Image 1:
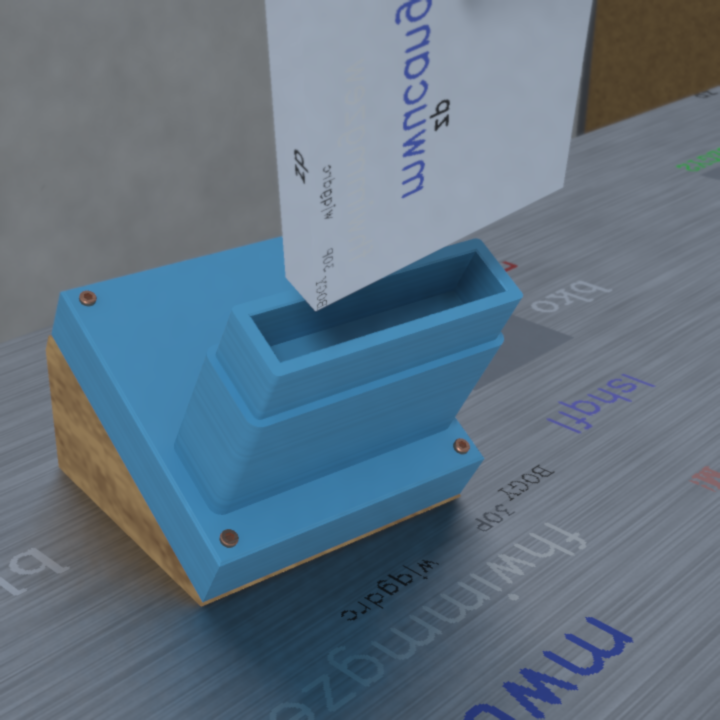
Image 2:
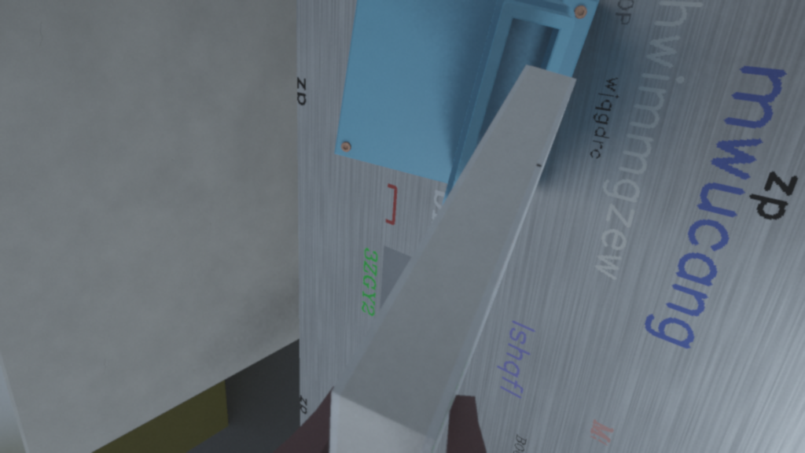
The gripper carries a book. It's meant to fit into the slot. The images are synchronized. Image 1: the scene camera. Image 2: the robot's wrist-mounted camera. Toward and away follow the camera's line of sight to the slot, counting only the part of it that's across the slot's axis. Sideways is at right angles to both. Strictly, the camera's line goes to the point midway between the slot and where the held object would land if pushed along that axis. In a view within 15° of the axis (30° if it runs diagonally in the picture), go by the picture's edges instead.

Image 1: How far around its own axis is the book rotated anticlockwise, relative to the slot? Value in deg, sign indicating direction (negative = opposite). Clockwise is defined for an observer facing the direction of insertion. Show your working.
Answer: Across its leading end, its midline runs from [300, 294] to [546, 173]
Matched to the slot, that would run from [299, 292] to [548, 174]
So it's rolled about 1° anticlockwise
So: 1
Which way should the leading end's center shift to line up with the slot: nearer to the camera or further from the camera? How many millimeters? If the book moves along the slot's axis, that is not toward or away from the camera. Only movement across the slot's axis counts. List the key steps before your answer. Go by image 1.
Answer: Image 1: leading end at [428, 231], slot at [385, 301]
Image 2: leading end at [513, 185], slot at [501, 135]
Let g be the gap along the axis, d the offset away from image 1's camera, and s the offset to the right in image 1
s ≈ 1.5 mm
In image 1 it looks 18.0 mm out along the axis: 0.71 g + 0.71 d = 18.0
In image 2 it looks 13.6 mm out along the axis: 0.29 g - 0.9 d - 0.34 s = 13.6
Solving: g = 31.0 mm, d = -5.7 mm
So: 5.7 mm further
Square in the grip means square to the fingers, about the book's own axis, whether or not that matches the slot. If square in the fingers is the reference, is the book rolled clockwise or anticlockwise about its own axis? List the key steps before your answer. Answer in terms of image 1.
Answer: Across its leading end, its midline runs from [300, 294] to [546, 173]
Square in the fingers, that would run from [318, 310] to [528, 159]
So it's rolled about 10° clockwise
So: Clockwise
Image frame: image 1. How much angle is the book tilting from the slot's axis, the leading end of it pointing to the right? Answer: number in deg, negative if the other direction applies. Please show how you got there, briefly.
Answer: Leading end at [428, 231]
50 mm back along its center line: [438, 40]
If it were straight, that would be at [520, 53]
The difference has a component of 78.6 px to the left
At about 5.29 px/mm, that's 78.6 / 5.29 = 14.9 mm
Its back end leans asin(14.9 / 50) = 17° that way, so its leading end points to the right
So: 17
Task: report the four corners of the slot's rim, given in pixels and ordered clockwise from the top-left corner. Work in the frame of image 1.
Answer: [250, 315], [476, 250], [506, 289], [280, 361]
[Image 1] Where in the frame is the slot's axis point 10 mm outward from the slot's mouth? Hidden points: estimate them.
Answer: [399, 274]
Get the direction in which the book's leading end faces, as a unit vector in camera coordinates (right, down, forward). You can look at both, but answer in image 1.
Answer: [0.00, 0.64, 0.77]
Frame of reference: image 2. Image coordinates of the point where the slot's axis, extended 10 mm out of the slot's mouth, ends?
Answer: [501, 144]
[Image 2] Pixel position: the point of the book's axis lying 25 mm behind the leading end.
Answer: [487, 242]
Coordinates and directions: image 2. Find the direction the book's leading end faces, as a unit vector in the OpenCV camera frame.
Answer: [0.39, -0.60, 0.70]
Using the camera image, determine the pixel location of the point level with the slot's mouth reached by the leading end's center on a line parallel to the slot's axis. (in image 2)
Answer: [511, 149]
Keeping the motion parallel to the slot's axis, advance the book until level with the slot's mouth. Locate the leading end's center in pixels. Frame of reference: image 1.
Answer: [383, 319]
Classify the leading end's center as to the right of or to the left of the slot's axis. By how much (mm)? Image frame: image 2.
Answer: 3.2 mm right
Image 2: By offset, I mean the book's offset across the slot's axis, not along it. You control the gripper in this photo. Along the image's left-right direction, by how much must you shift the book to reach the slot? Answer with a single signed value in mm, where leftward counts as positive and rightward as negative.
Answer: +3.2 mm
